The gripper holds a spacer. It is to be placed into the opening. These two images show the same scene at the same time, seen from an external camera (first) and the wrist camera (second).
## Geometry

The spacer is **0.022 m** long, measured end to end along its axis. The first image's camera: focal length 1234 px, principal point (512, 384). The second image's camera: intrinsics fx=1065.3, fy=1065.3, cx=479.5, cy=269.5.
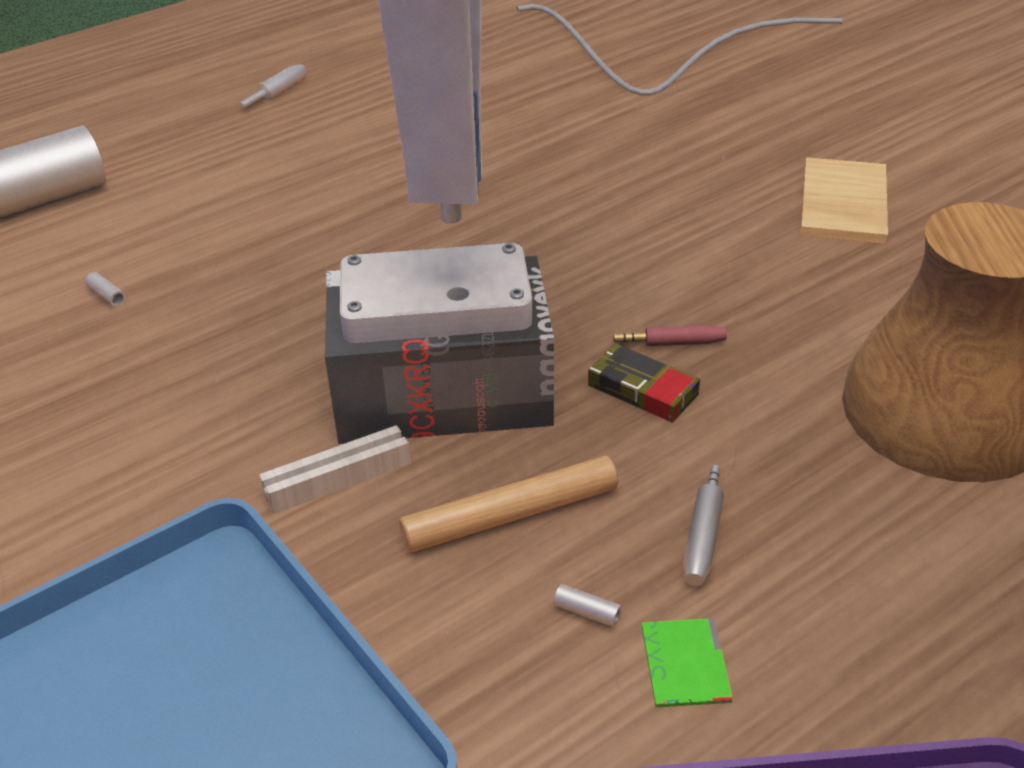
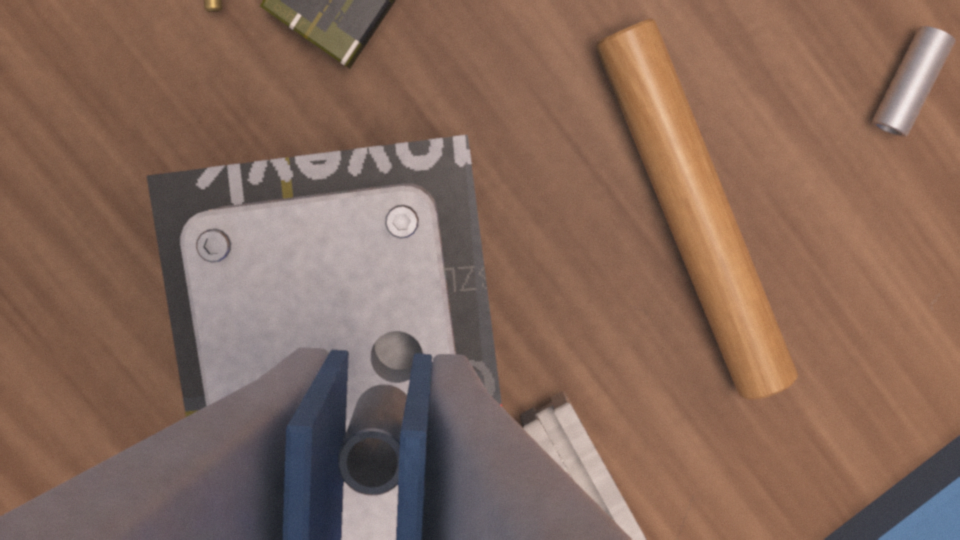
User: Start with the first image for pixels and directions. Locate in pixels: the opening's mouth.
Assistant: (457, 293)
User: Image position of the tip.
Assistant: (451, 217)
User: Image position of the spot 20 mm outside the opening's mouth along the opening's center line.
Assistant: (455, 249)
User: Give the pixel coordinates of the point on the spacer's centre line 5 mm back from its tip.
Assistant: (450, 205)
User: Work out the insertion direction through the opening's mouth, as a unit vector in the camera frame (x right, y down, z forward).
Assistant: [0.02, 0.76, 0.65]
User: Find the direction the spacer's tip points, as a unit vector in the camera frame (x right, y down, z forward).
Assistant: [0.02, 0.76, 0.65]
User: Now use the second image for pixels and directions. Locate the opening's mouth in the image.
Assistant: (396, 357)
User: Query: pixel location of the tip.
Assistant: (384, 413)
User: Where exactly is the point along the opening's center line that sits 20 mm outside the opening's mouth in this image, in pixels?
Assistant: (389, 385)
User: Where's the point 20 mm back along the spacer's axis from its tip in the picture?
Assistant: (373, 458)
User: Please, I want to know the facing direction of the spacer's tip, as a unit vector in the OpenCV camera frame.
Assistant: [-0.03, -0.12, 0.99]
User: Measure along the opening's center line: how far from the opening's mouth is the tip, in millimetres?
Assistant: 33 mm
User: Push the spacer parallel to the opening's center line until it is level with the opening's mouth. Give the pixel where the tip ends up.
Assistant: (396, 360)
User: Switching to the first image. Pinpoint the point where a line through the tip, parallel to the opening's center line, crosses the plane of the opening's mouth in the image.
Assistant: (456, 293)
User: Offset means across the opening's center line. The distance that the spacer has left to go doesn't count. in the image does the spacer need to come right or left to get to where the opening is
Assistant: right
